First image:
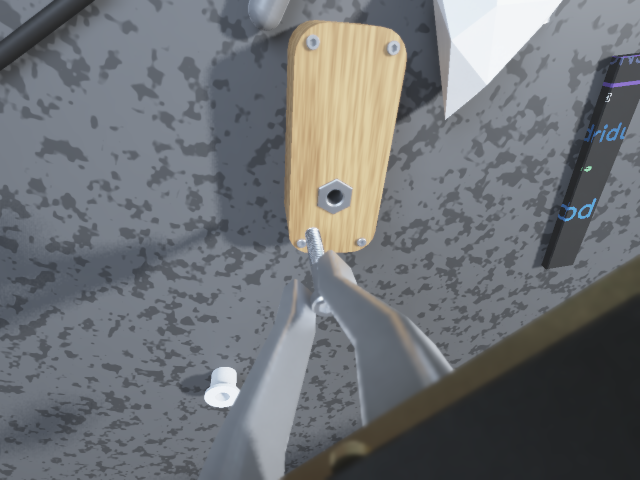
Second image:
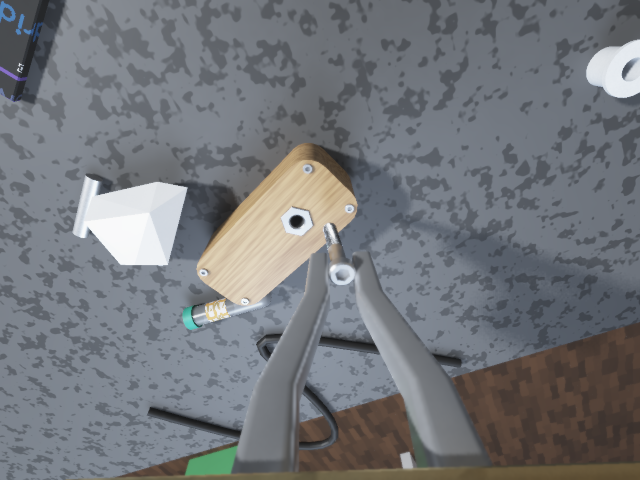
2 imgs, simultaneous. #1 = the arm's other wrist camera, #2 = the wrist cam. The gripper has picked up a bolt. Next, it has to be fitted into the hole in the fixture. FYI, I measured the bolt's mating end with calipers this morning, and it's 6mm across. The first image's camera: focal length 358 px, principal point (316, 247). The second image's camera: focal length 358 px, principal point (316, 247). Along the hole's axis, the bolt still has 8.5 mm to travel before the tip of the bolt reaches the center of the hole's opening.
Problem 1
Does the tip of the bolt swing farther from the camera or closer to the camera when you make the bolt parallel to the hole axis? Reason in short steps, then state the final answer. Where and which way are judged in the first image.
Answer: Tip at (312, 233)
30 mm back along its center line: (323, 288)
If it were straight, that would be at (325, 282)
The difference has a component of 5.5 px farther from the camera
At about 2.4 px/mm, that's 5.5 / 2.4 = 2.3 mm
Its back end leans asin(2.3 / 30) = 4° that way, so its tip points closer to the camera
So: farther

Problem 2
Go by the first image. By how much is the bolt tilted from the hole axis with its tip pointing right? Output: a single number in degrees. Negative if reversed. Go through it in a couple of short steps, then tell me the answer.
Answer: Tip at (312, 233)
30 mm back along its center line: (323, 288)
If it were straight, that would be at (325, 282)
The difference has a component of 3.8 px left
At about 3.13 px/mm, that's 3.8 / 3.13 = 1.2 mm
Its back end leans asin(1.2 / 30) = 2° that way, so its tip points right
So: 2

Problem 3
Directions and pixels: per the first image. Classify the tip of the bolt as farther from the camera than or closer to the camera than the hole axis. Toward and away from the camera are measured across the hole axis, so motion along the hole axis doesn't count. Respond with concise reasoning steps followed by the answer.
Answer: The first image: tip at (312, 233), hole at (335, 197)
The second image: tip at (329, 228), hole at (297, 222)
Let g be the gap along the axis, d the offset away from the first image's camera, and s the offset to the right in the first image
s ≈ -12.8 mm
In the first image it looks 8.9 mm out along the axis: 0.47 g + 0.88 d + 0.08 s = 8.9
In the second image it looks 1.6 mm out along the axis: 0.45 g - 0.85 d - 0.28 s = 1.6
Solving: g = 8.4 mm, d = 6.8 mm
So: farther
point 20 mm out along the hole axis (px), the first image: (345, 222)
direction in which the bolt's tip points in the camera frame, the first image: [-0.13, -0.62, 0.77]
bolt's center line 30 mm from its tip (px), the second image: (339, 262)
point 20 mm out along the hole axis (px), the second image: (295, 244)
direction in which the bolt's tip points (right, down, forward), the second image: [-0.08, -0.46, 0.88]
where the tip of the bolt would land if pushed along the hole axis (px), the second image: (328, 219)
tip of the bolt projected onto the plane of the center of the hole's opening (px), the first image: (309, 222)

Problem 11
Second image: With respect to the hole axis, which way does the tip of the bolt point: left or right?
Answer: left

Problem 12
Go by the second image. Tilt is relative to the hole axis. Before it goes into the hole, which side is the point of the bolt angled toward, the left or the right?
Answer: It's angled toward the left.
